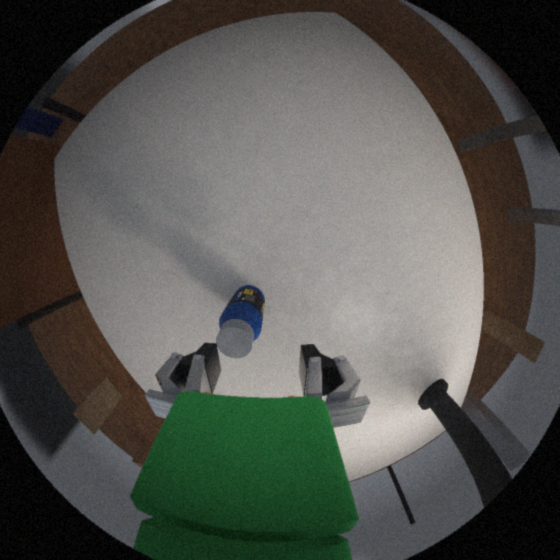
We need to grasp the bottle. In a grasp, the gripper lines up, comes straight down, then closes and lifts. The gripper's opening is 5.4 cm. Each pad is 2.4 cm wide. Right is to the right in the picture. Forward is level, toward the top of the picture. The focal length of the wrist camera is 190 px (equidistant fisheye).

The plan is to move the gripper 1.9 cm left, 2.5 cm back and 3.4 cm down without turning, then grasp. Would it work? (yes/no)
no

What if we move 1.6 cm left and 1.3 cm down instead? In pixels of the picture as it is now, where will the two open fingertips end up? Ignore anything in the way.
(203, 346) and (275, 349)

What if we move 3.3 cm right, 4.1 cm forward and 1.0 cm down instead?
(266, 296) and (348, 295)

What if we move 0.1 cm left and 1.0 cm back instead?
(220, 368) and (297, 370)
